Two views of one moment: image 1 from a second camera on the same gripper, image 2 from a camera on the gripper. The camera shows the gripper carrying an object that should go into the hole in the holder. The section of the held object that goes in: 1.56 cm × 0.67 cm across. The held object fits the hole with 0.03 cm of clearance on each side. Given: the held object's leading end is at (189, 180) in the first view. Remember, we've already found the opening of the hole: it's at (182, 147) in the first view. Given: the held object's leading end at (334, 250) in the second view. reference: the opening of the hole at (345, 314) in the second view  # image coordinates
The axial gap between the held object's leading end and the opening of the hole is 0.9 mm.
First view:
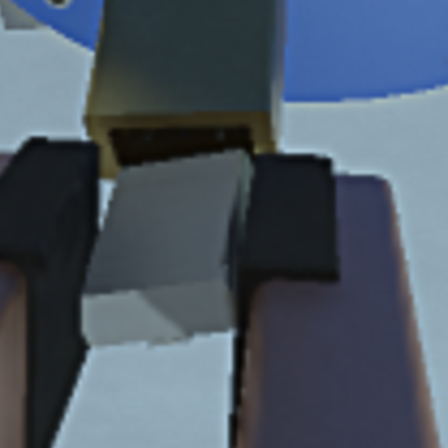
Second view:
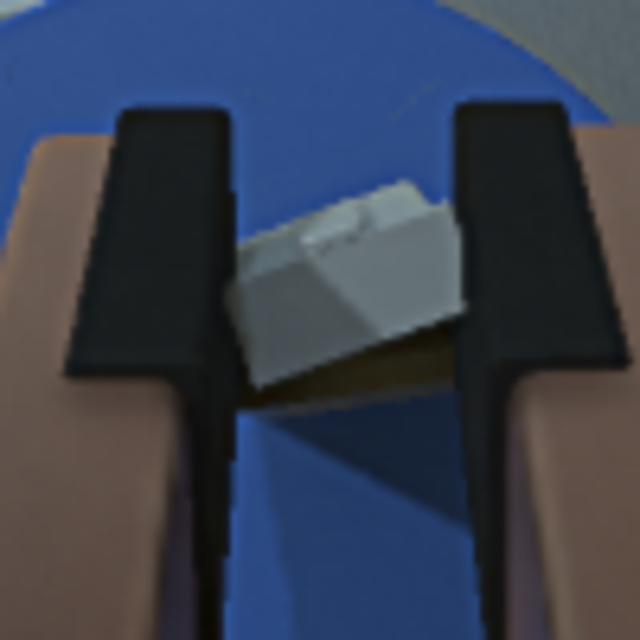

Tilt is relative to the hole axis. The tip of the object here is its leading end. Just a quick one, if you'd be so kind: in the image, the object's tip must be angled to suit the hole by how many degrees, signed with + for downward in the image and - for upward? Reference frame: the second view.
+13°
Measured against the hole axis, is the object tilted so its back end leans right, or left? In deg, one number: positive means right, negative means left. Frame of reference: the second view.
5
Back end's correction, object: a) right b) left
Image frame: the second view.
b
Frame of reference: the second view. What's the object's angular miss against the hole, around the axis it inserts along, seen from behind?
11 degrees counterclockwise
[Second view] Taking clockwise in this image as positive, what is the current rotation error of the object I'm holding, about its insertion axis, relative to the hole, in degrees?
-11°
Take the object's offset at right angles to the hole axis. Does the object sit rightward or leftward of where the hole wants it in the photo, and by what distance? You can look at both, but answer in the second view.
Leftward, 1 mm
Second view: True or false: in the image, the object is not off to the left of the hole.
False
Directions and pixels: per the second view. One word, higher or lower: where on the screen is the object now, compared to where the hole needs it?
higher
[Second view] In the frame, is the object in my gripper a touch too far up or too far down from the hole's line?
up
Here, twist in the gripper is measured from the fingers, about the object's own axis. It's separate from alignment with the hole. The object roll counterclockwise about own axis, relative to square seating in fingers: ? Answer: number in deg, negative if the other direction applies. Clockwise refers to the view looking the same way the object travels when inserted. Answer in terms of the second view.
18
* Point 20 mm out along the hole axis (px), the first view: (166, 296)
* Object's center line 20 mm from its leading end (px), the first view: (159, 300)
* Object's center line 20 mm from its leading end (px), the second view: (351, 290)
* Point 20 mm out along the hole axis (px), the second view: (341, 296)
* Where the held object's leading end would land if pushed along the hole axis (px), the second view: (335, 251)
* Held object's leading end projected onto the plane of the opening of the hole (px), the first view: (190, 173)
